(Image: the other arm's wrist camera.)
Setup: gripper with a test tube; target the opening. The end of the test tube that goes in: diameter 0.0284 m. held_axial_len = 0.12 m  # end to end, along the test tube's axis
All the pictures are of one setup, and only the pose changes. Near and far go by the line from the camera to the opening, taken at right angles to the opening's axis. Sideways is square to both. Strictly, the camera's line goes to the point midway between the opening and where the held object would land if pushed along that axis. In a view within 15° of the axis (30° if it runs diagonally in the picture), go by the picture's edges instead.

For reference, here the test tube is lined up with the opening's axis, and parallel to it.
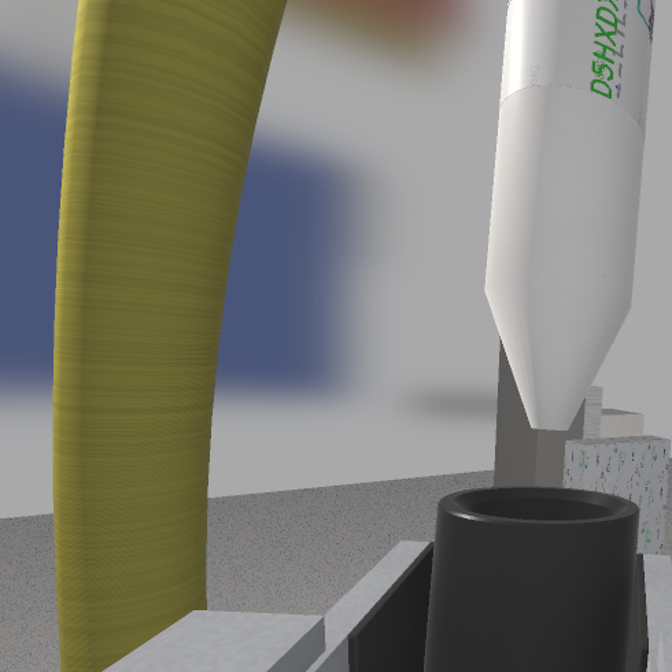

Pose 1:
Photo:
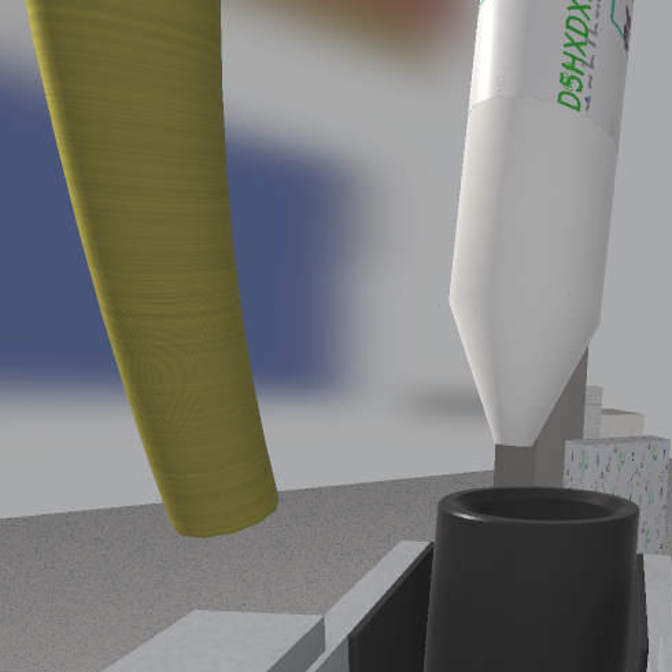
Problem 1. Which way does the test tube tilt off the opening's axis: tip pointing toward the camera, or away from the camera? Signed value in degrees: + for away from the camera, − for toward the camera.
+1

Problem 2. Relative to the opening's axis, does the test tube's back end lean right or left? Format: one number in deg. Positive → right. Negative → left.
+1
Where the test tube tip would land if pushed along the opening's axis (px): [509, 499]
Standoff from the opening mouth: 11.0 mm

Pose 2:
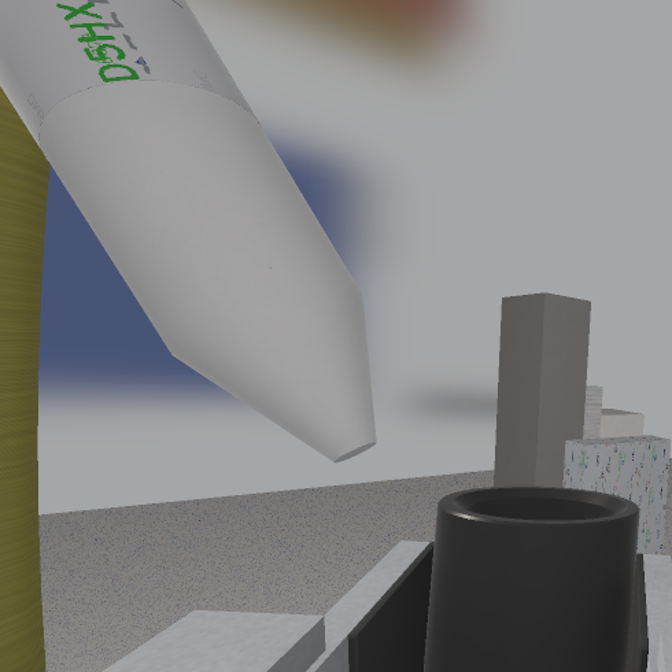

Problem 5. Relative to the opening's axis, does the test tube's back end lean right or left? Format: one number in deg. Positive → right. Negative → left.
-33
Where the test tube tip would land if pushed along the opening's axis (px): [351, 498]
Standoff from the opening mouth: 8.2 mm

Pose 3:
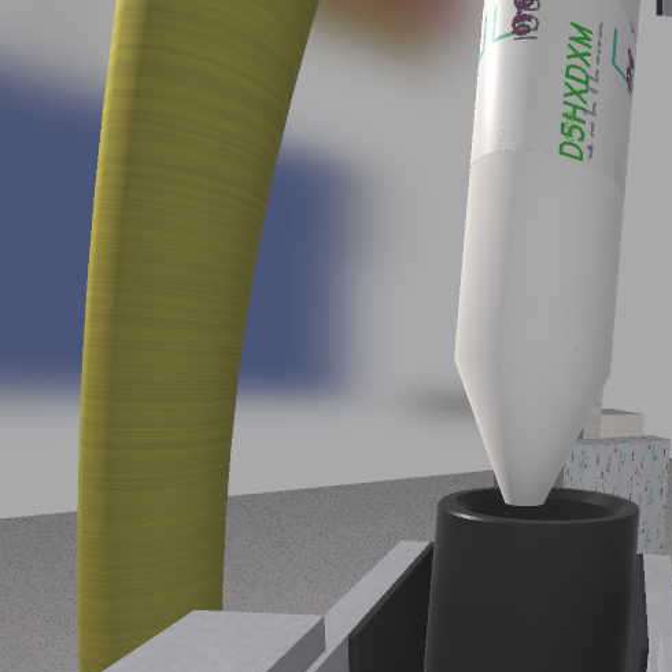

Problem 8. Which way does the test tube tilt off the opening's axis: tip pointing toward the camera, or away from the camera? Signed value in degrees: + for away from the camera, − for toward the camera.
0

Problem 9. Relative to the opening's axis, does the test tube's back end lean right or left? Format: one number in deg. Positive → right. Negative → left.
0

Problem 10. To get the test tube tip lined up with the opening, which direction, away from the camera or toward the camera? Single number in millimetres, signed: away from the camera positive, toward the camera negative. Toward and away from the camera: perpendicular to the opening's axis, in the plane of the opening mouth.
+3.8
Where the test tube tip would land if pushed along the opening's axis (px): [524, 504]
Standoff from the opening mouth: 0.4 mm
